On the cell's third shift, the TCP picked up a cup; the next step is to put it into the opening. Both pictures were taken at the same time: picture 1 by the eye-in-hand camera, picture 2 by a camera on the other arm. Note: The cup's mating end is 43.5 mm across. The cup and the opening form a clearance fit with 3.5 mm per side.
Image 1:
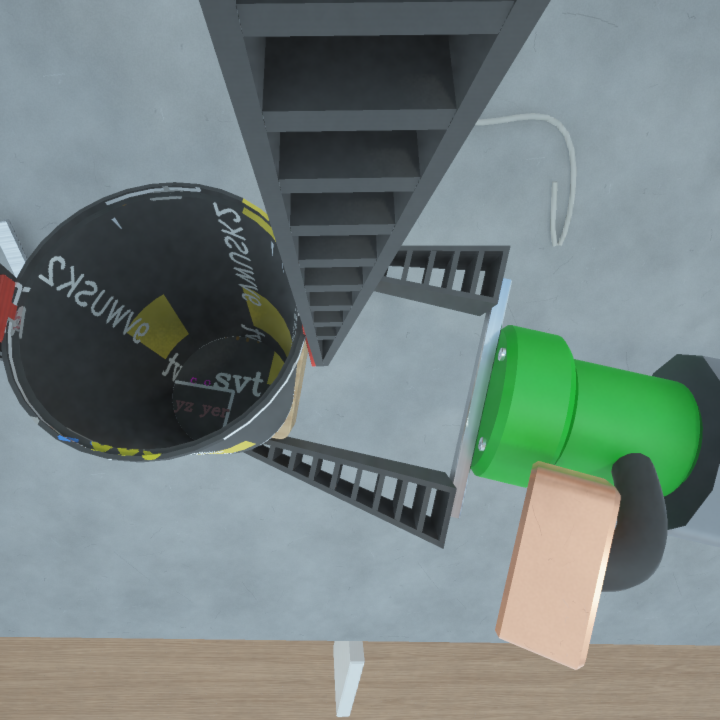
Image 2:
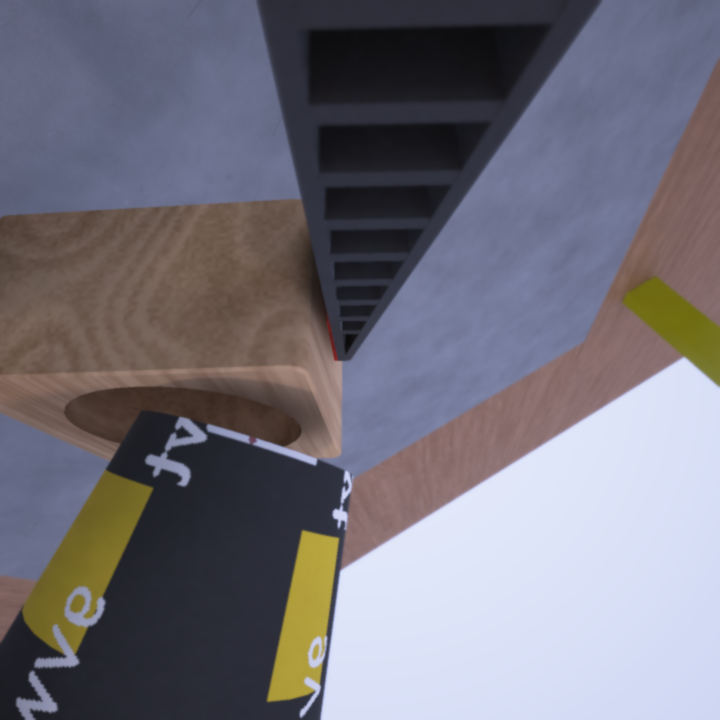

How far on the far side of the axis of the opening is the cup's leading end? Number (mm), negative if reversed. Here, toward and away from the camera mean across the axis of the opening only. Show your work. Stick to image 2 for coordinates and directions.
Image 2: tip at [249, 446], opening at [190, 428]
Image 1: tip at [232, 392], opening at [220, 341]
Let g be the gap along the axis, d the offset away from image 2's camera, and s the offset to the right in image 2
s ≈ 12.7 mm
In image 2 it looks 2.5 mm out along the axis: 0.96 g + 0.28 d - 0.02 s = 2.5
In image 1 it looks -9.3 mm out along the axis: 0.22 g + 0.95 d + 0.22 s = -9.3
Solving: g = 7.1 mm, d = -14.4 mm
So: -14.4
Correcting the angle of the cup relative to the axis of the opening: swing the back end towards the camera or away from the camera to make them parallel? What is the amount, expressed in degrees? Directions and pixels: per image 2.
Towards, 12°
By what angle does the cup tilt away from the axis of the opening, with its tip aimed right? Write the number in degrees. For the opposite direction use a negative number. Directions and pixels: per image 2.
13
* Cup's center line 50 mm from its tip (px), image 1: [187, 341]
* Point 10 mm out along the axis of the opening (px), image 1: [214, 340]
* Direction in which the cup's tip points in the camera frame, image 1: [-0.01, 0.32, 0.95]
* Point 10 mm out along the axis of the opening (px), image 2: [183, 472]
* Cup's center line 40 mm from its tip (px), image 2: [174, 663]
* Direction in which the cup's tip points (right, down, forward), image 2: [0.27, -0.92, 0.29]
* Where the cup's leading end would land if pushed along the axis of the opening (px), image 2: [252, 413]
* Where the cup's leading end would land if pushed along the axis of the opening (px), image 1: [236, 391]
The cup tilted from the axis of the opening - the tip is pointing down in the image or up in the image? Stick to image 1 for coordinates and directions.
Down
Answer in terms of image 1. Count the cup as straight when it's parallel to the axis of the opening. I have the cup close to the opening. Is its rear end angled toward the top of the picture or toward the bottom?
Top
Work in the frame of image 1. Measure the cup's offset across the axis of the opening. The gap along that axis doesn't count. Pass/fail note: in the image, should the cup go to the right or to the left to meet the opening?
To the left
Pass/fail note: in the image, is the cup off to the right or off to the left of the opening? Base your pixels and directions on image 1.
Off to the right
